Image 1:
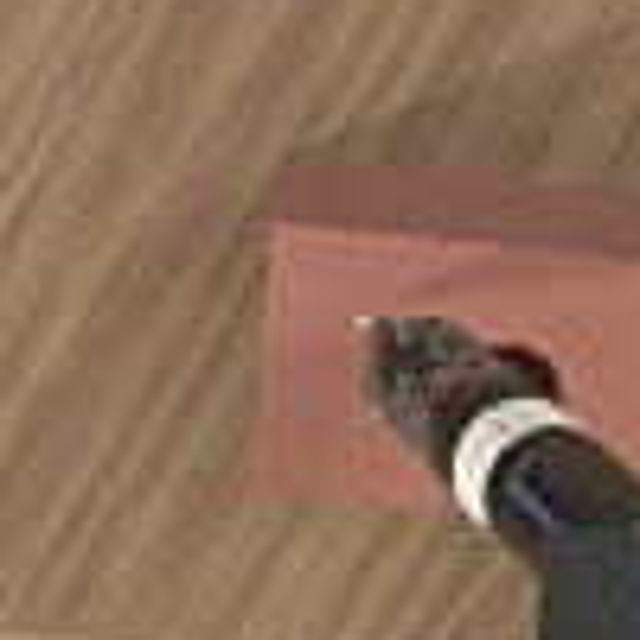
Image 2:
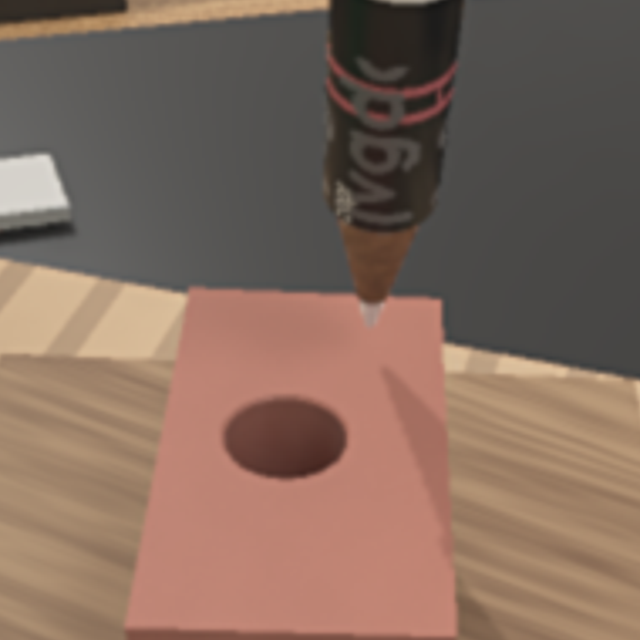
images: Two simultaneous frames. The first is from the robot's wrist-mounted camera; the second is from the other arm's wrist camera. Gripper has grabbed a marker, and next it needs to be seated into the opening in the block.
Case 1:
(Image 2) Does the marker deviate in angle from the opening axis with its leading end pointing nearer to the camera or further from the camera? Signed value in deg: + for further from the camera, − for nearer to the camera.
+15

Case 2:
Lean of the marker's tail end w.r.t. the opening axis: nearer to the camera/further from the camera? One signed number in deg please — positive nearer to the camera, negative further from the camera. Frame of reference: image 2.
+15

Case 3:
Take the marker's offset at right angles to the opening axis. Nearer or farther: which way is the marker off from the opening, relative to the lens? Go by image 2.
Farther

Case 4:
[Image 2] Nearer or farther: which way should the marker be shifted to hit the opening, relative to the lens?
Nearer

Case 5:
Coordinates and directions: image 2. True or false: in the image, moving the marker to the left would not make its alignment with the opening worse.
True
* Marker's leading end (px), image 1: (366, 320)
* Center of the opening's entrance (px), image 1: (505, 403)
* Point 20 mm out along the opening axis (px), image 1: (516, 445)
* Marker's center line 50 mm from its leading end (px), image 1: (477, 425)
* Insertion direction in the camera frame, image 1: [-0.12, -0.36, 0.92]
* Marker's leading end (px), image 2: (369, 323)
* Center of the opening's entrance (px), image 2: (285, 435)
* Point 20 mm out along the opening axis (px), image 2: (285, 322)
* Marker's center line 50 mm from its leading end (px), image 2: (391, 65)
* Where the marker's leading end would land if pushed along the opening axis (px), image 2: (368, 348)
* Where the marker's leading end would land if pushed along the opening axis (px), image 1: (365, 312)

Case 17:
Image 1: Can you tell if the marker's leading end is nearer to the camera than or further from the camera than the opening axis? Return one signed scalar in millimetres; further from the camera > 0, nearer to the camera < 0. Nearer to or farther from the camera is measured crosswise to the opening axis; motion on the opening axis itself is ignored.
-17.1

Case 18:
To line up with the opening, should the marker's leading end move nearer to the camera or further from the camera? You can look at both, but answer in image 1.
Further

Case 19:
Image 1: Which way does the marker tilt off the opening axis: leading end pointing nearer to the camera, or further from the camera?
Nearer

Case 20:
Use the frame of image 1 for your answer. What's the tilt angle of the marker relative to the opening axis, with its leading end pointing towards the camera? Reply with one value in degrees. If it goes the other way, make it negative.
+3

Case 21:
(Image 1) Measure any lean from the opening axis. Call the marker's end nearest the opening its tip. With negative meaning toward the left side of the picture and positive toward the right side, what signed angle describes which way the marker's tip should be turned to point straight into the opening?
+14°

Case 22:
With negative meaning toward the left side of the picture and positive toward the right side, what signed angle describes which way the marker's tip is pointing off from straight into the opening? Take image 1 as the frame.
-14°
